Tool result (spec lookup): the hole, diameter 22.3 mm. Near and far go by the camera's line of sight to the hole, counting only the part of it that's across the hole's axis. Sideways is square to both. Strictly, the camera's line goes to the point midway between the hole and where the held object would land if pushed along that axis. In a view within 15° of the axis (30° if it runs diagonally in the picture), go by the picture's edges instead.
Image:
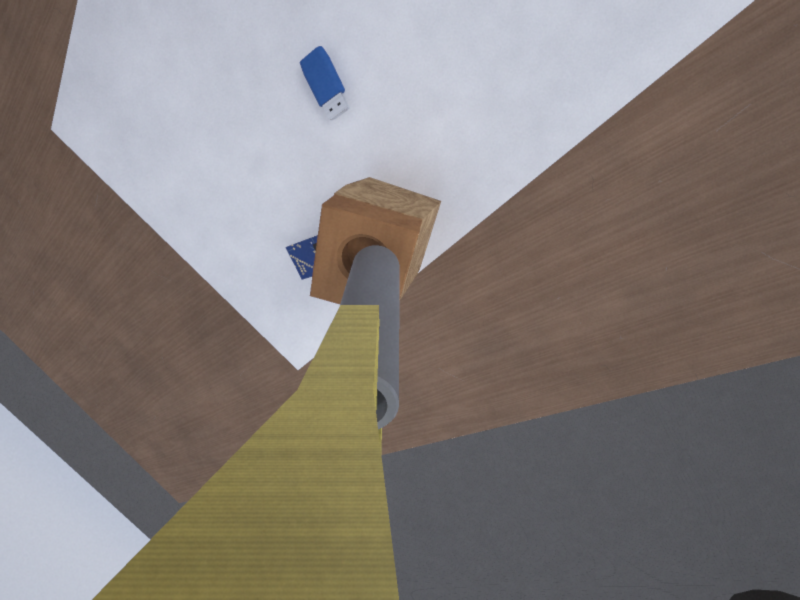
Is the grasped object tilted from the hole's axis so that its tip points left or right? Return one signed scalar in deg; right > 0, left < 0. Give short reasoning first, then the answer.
Tip at (376, 267)
30 mm back along its center line: (371, 300)
If it were straight, that would be at (361, 299)
The difference has a component of 8.7 px right
At about 2.65 px/mm, that's 8.7 / 2.65 = 3.3 mm
Its back end leans asin(3.3 / 30) = 6° that way, so its tip points left
Final answer: -6
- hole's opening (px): (363, 261)
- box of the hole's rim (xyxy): [340, 238, 386, 282]
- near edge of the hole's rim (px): (373, 241)
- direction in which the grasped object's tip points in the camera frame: [0.00, -0.50, 0.87]
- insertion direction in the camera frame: [0.12, -0.49, 0.87]
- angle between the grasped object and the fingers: 0 deg
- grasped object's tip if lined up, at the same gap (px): (361, 265)
